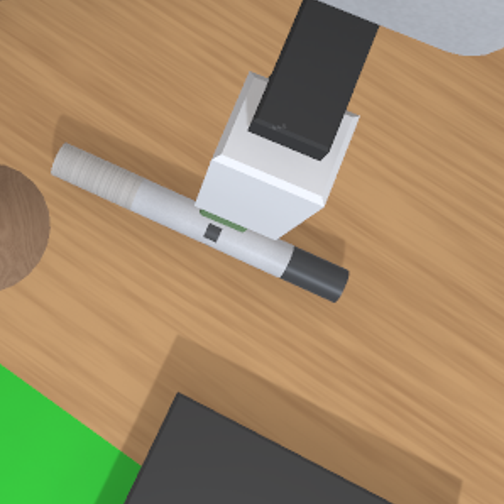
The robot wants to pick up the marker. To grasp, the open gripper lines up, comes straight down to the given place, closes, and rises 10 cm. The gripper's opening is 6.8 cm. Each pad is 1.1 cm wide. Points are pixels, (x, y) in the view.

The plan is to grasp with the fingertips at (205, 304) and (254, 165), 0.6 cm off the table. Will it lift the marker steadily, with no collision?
Yes.
